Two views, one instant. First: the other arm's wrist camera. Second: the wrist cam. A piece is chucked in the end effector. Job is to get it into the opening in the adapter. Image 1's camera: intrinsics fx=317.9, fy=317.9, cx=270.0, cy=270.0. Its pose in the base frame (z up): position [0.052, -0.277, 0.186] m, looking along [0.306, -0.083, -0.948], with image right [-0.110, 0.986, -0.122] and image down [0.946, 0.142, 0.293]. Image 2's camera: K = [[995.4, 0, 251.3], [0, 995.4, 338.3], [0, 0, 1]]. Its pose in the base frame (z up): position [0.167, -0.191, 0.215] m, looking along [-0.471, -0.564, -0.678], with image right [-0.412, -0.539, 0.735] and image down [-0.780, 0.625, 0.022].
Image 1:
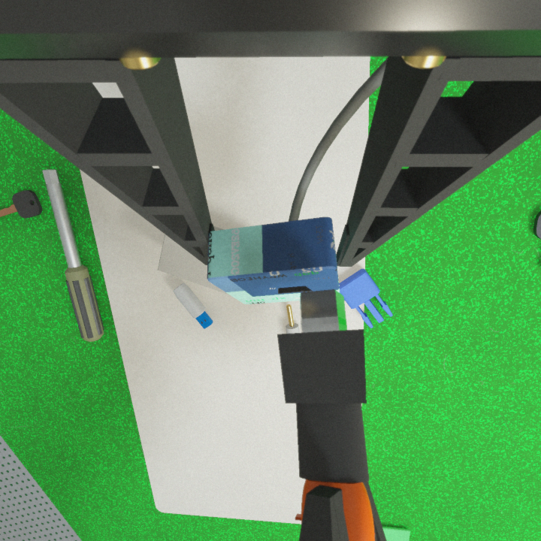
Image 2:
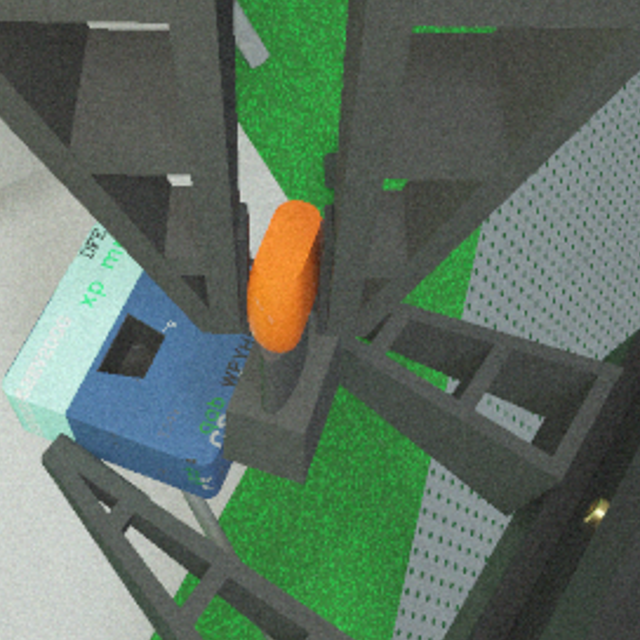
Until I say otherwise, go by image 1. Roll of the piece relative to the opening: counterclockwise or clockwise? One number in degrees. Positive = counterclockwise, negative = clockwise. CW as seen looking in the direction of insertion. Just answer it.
3

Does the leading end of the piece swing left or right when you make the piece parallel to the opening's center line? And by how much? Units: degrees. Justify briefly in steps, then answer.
Leading end at (319, 293)
30 mm back along its center line: (329, 431)
If it were straight, that would be at (329, 431)
The difference has a component of 0.0 px right
At about 4.77 px/mm, that's 0.0 / 4.77 = 0.0 mm
Its rear end leans asin(0.0 / 30) = 0° that way
So: 0 degrees

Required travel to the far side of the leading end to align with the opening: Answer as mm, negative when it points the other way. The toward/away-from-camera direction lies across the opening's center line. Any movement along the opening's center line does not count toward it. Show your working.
Image 1: leading end at (319, 293), opening at (293, 289)
Image 2: leading end at (282, 442), opening at (133, 349)
Let g be the gap along the axis, d the offset away from image 1's camera, and s the offset to the right in image 1
s ≈ 7.3 mm
In image 1 it looks 1.3 mm out along the axis: 0.97 g + 0.24 d - 0.01 s = 1.3
In image 2 it looks 19.0 mm across the axis (right is positive): -0.72 d - 0.69 s = 19.0
Solving: g = 9.7 mm, d = -33.4 mm
So: 33.4
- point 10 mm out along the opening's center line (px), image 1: (294, 318)
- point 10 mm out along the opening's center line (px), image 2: (126, 320)
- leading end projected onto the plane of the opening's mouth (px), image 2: (282, 466)
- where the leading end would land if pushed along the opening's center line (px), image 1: (316, 256)
